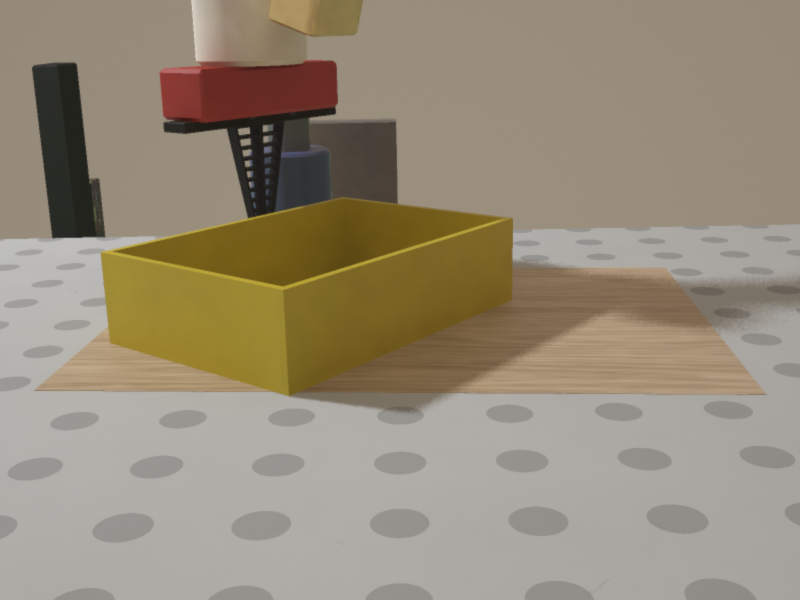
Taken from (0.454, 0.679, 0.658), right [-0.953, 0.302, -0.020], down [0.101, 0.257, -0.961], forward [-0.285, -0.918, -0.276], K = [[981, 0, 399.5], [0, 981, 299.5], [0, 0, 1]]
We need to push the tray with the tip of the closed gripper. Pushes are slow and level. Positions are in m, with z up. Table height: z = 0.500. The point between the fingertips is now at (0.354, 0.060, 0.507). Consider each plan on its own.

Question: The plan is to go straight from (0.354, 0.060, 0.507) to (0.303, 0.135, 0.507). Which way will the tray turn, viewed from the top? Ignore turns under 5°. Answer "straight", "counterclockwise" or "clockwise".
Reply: clockwise

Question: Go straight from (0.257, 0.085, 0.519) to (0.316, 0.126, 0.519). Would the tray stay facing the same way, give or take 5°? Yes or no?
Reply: No

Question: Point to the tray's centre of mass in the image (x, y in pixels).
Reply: (321, 291)

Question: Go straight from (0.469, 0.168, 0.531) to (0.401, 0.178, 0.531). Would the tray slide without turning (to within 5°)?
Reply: No

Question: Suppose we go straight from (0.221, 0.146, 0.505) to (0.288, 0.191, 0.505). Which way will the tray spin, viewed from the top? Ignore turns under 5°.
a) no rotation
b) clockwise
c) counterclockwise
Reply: b

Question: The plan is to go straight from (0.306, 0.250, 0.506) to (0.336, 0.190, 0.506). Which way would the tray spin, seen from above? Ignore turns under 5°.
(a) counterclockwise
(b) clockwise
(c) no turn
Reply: c

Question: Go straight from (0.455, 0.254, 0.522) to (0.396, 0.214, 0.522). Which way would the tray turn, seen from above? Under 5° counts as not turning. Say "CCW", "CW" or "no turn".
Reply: no turn

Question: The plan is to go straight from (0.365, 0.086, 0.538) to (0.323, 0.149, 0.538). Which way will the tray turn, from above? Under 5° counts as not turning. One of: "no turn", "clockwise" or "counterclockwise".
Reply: clockwise

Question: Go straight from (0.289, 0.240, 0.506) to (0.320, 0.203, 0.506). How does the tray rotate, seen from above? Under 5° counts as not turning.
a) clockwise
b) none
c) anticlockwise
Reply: b

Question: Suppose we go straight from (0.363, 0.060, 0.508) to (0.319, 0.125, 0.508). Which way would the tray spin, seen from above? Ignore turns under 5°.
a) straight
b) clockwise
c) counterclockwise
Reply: b

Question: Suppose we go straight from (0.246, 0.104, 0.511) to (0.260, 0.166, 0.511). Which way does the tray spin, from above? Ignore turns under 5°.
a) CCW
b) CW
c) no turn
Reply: b

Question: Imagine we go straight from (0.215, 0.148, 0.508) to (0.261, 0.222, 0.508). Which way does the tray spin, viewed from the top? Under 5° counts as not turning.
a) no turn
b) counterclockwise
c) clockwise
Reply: c
